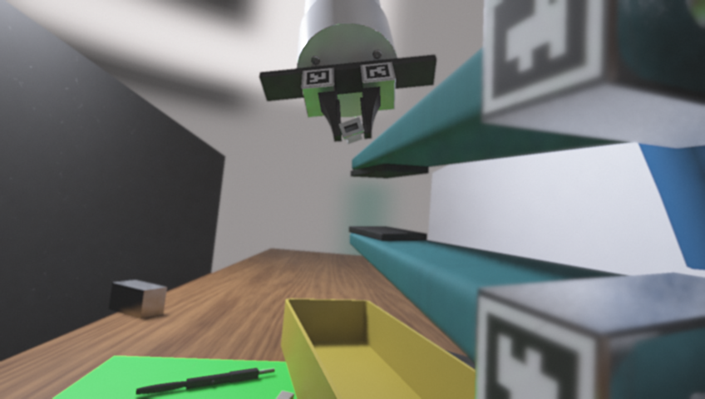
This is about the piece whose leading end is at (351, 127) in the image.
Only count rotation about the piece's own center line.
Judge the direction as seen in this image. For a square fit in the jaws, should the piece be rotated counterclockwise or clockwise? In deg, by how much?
clockwise, 13.7°
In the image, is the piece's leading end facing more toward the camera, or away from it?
toward
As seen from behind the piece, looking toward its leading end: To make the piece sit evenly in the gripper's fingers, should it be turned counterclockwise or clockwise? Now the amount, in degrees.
counterclockwise, 13.7°
